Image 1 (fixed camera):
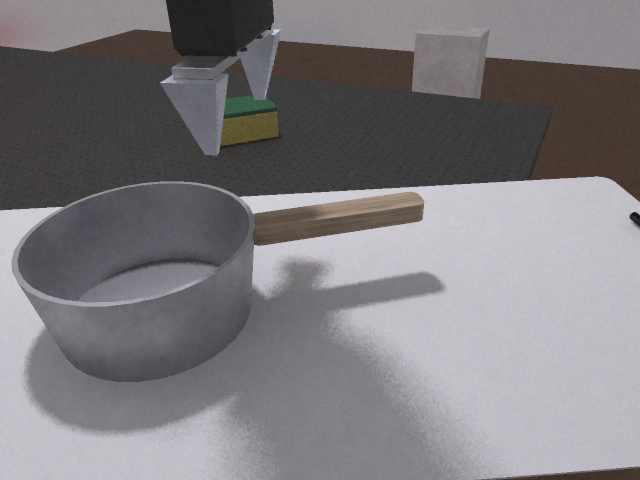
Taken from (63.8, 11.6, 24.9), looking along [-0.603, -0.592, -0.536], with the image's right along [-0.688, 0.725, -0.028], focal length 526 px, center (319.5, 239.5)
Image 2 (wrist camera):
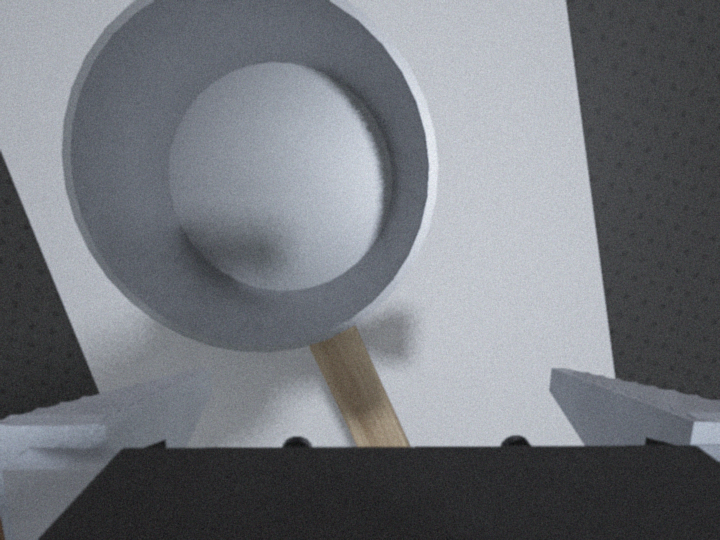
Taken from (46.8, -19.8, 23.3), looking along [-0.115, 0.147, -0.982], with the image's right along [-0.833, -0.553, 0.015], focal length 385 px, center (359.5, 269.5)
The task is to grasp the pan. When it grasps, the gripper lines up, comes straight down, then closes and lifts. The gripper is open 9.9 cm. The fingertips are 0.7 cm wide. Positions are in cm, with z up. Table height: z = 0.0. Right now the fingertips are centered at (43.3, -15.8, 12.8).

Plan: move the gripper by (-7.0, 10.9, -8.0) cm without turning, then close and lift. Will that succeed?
No
